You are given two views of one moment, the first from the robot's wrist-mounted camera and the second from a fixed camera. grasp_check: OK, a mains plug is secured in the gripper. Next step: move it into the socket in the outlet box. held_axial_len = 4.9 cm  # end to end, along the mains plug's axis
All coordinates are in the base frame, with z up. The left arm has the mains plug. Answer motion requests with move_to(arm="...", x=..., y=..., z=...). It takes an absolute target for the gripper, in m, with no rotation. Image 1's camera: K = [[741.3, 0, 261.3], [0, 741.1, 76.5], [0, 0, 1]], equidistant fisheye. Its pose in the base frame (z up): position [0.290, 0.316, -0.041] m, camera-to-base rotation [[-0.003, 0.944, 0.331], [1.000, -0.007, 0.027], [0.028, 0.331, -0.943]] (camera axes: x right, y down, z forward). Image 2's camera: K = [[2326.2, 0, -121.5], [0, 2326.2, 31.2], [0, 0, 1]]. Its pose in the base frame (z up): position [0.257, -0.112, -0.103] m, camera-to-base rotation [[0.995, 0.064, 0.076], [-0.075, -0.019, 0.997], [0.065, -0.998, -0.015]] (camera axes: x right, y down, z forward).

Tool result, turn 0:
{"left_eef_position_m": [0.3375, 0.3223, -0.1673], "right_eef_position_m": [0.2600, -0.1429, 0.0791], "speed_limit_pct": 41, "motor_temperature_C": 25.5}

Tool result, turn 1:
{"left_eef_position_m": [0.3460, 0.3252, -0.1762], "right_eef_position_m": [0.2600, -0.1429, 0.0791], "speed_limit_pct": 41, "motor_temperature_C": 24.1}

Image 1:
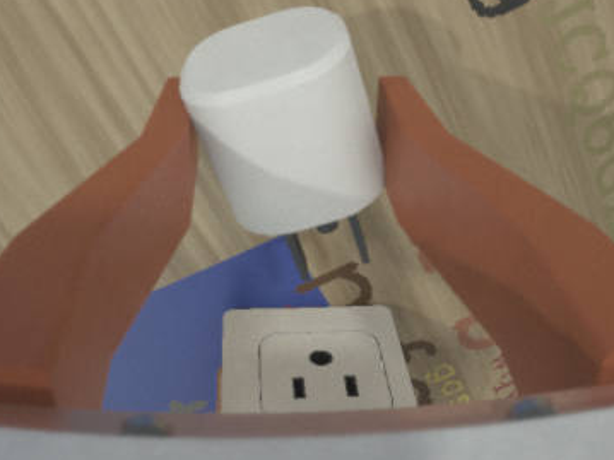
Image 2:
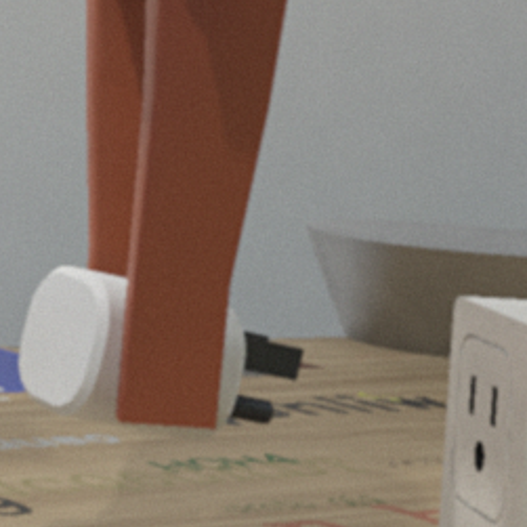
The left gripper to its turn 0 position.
move_to(arm="left", x=0.3375, y=0.3223, z=-0.1673)
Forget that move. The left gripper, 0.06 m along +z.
move_to(arm="left", x=0.3460, y=0.3252, z=-0.1162)
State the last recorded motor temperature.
24.1 C
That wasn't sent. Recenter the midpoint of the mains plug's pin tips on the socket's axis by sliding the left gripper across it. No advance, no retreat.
move_to(arm="left", x=0.3460, y=0.3260, z=-0.1826)
